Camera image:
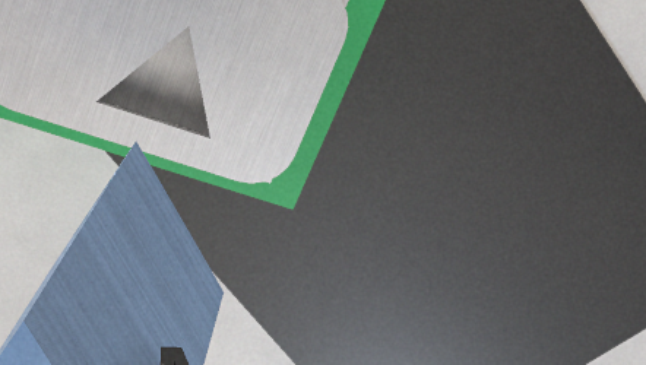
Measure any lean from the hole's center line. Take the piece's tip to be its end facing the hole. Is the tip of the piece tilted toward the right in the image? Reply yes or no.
yes

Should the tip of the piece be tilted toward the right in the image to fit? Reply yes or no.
no

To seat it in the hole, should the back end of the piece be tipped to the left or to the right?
right

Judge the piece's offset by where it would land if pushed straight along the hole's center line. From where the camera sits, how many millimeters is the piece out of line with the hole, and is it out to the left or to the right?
5 mm, to the left

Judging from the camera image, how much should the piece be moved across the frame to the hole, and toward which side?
5 mm toward the right

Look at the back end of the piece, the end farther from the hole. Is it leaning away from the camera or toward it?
Away

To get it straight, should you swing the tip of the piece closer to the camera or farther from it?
farther

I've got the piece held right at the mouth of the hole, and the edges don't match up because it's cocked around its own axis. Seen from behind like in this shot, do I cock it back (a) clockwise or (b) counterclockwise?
a

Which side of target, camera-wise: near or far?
Near.
